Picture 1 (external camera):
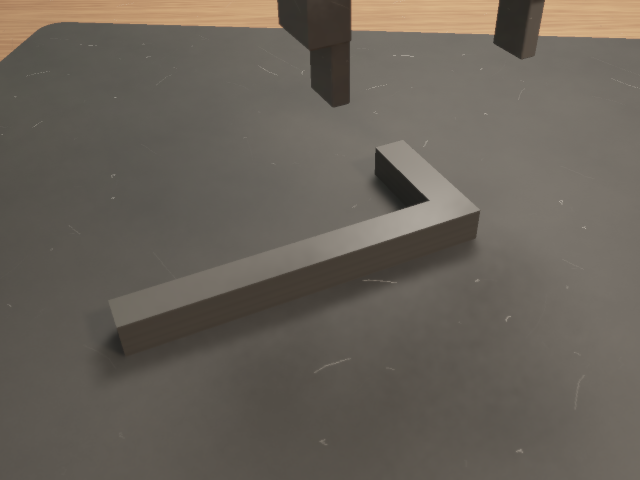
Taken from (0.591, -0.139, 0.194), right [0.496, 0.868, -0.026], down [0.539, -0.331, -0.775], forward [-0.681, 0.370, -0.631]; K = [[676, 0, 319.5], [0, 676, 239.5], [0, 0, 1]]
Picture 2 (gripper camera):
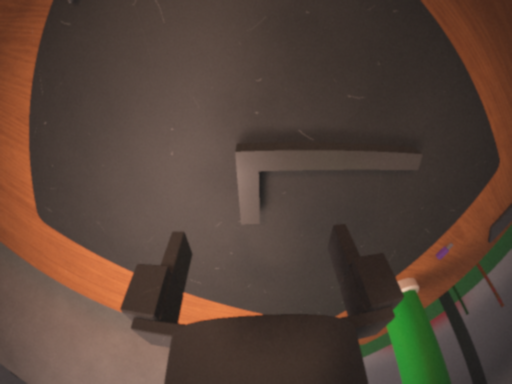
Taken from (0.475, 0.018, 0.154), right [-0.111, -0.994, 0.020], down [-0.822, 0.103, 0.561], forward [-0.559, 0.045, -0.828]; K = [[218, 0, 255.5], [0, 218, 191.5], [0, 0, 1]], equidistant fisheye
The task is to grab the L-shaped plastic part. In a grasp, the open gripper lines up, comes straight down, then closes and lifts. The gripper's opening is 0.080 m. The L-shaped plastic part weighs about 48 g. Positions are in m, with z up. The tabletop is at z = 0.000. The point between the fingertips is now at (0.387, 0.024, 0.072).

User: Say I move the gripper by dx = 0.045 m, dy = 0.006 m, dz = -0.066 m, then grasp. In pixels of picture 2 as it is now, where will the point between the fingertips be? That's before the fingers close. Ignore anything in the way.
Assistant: (241, 126)

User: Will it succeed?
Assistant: No.
